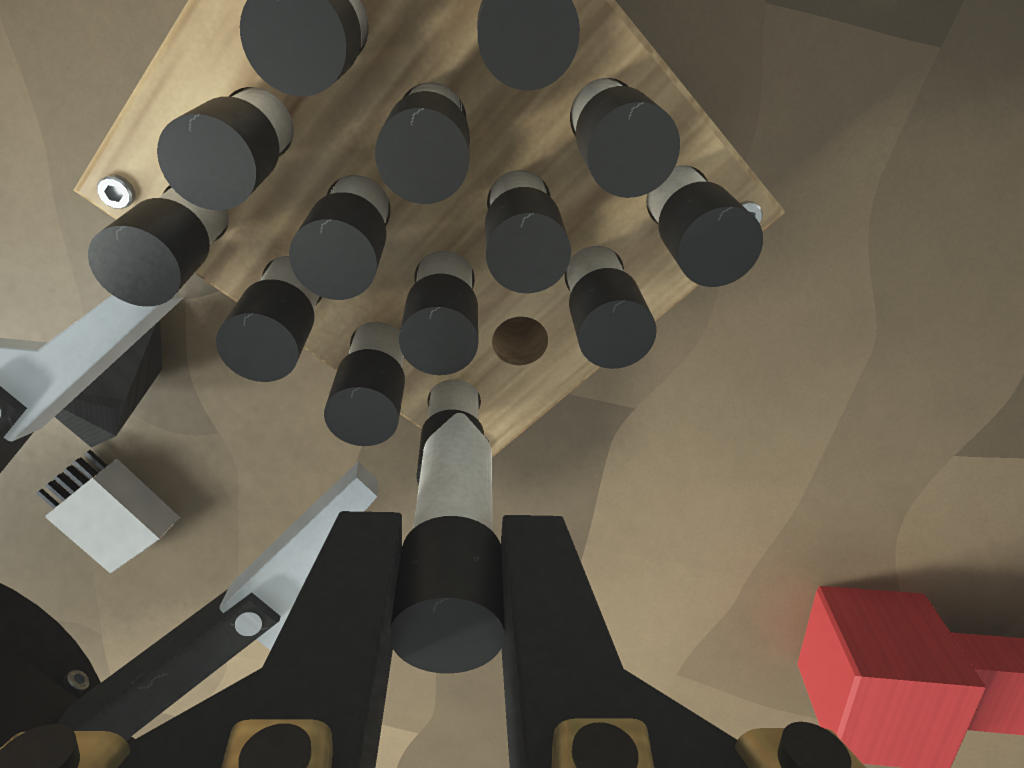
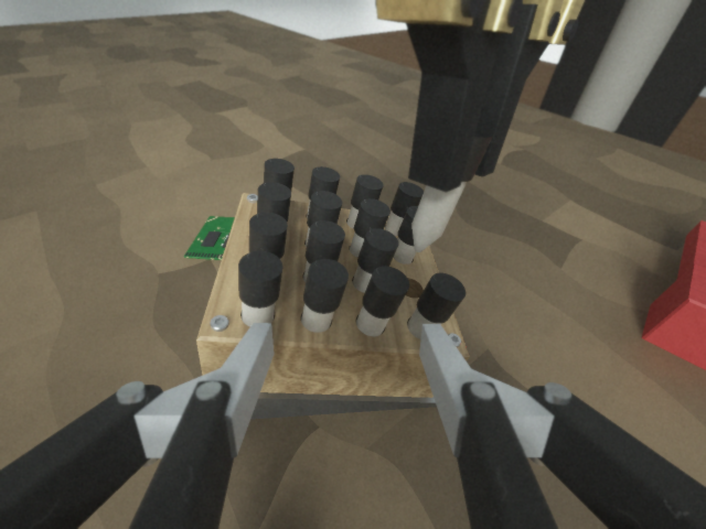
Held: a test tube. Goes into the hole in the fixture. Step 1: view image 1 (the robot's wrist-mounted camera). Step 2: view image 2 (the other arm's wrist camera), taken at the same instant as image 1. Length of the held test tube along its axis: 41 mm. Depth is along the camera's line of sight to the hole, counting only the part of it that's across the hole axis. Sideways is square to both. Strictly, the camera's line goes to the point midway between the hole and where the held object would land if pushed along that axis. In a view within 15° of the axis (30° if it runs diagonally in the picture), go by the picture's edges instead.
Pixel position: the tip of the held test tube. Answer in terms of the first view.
[459, 419]
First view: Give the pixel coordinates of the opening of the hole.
[520, 341]
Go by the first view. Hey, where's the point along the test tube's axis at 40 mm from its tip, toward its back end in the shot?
[447, 631]
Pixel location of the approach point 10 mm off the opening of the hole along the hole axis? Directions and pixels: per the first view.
[523, 369]
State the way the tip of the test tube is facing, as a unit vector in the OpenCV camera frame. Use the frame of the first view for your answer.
[-0.03, -0.51, 0.86]
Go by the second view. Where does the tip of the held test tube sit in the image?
[418, 250]
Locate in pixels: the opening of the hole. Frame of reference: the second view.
[410, 287]
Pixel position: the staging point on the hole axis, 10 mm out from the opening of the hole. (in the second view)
[419, 270]
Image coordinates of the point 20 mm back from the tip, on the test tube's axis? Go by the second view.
[439, 198]
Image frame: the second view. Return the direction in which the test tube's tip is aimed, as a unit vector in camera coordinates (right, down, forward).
[-0.19, 0.73, 0.66]
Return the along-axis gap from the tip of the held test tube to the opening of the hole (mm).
26 mm
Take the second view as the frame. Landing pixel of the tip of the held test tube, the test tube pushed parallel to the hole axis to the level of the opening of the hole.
[393, 299]
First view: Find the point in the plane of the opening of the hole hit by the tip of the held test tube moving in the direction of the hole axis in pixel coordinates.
[462, 338]
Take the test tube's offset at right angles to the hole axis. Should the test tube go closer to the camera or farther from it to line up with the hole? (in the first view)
Farther
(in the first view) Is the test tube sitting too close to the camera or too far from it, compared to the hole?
Too close
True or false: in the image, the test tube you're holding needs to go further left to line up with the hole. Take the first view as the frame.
False
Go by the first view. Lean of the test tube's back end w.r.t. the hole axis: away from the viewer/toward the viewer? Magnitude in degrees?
Toward, 3 degrees
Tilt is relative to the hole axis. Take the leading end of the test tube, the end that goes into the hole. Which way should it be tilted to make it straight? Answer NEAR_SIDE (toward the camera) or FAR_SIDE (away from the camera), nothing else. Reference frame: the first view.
NEAR_SIDE
